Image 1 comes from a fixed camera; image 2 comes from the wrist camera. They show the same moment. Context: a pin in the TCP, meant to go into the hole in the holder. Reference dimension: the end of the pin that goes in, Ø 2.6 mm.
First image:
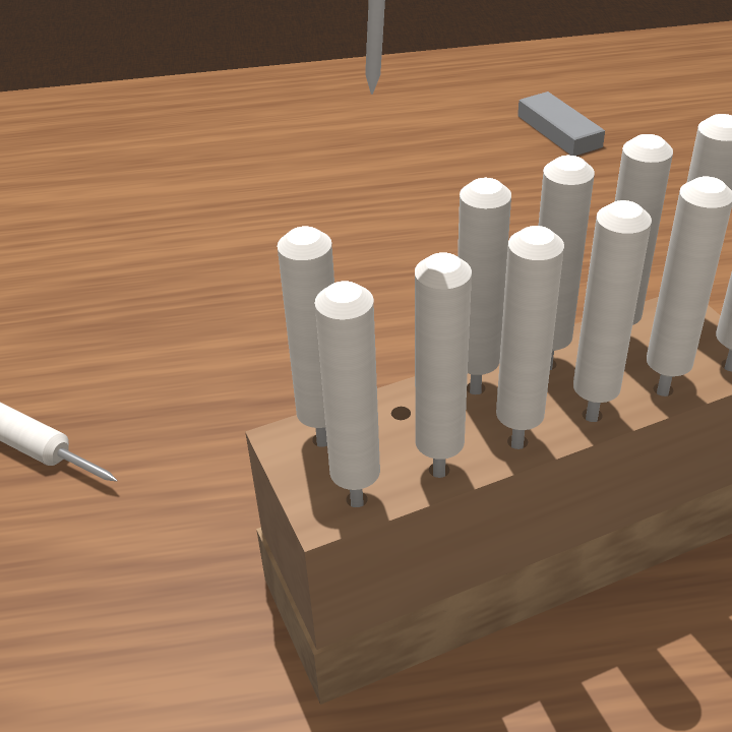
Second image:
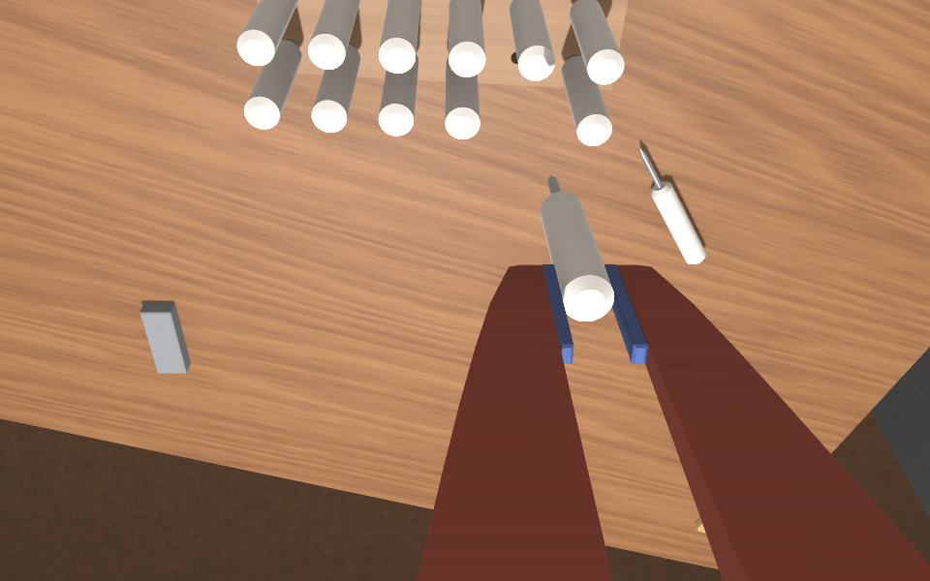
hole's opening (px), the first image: (400, 413)
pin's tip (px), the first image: (371, 93)
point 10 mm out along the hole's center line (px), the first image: (400, 380)
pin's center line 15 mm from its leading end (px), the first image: (376, 14)
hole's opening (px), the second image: (517, 57)
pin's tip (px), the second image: (550, 176)
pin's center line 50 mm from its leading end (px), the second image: (575, 259)
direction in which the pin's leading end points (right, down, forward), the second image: [0.00, -0.47, 0.88]
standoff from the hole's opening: 78.1 mm
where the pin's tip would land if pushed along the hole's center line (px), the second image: (528, 61)
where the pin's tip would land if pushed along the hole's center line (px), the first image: (382, 415)

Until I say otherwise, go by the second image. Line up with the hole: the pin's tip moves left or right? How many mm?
left, 3.6 mm

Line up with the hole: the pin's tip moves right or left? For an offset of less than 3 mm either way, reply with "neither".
left

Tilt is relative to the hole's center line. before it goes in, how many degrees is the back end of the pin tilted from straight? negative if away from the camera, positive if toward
+9°

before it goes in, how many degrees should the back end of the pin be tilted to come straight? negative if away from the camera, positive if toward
-9°

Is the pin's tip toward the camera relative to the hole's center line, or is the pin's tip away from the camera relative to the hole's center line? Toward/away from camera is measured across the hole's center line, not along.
away

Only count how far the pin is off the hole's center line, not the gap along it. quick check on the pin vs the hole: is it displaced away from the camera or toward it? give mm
away from the camera, 2.0 mm
